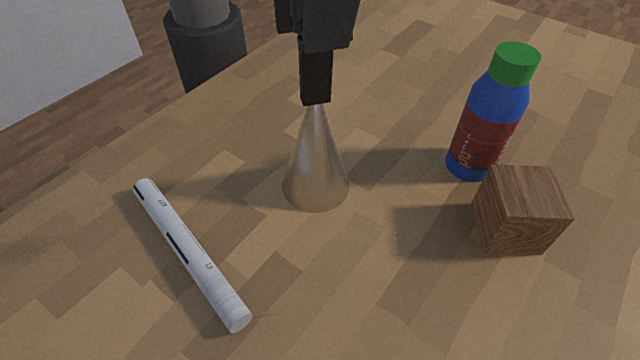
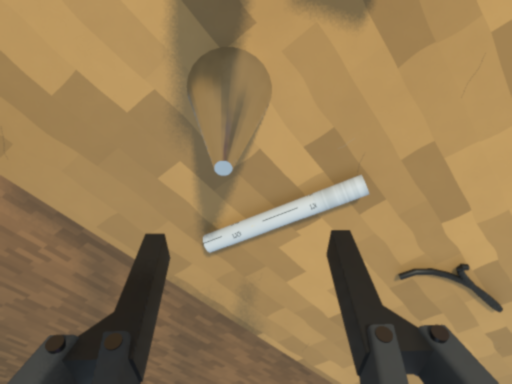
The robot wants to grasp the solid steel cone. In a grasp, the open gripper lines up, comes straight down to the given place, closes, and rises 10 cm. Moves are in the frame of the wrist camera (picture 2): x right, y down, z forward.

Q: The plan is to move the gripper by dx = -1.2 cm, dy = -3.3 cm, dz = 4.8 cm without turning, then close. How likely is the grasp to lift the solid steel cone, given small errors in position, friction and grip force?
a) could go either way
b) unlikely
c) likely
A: b

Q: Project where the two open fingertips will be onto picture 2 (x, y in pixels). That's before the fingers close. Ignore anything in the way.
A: [168, 167] and [285, 165]

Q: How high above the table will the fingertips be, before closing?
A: 6.5 cm

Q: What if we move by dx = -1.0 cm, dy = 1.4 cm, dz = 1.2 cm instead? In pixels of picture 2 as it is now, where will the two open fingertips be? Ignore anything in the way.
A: [150, 275] and [297, 271]

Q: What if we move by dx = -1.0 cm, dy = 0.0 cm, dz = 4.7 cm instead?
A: [172, 231] and [289, 229]
